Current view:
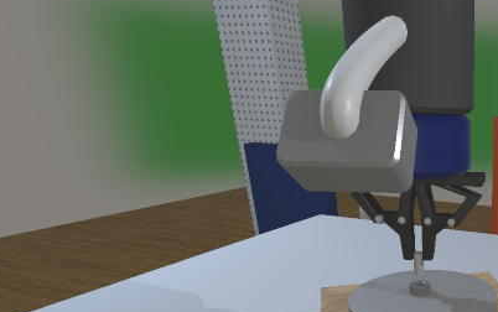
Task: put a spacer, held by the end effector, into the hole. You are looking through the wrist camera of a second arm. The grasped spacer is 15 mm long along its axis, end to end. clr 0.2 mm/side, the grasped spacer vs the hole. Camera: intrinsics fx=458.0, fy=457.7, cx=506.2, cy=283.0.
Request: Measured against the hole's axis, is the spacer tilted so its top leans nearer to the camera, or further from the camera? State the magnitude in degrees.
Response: Can't tell exactly from this view: somewhere between 25.0 deg nearer and 8.0 deg further. I'd look again from closer, or from another side.
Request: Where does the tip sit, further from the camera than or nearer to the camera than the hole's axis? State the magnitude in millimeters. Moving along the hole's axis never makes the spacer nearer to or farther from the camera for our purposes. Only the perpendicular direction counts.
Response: Can't tell exactly from this view: probably between 3 mm nearer and 7 mm further. I'd look again from closer, or from another side.
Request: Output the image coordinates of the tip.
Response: (418, 273)
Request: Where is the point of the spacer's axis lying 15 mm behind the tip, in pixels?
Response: (418, 253)
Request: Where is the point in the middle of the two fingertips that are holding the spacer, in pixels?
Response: (419, 258)
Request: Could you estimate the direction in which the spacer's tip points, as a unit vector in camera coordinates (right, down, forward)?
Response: [-0.08, 0.90, 0.43]
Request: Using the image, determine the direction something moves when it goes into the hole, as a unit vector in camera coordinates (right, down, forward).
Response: [-0.03, 0.93, 0.38]
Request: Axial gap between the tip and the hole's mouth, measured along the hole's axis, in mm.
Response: 8 mm
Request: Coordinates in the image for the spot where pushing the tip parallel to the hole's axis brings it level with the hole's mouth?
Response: (419, 284)
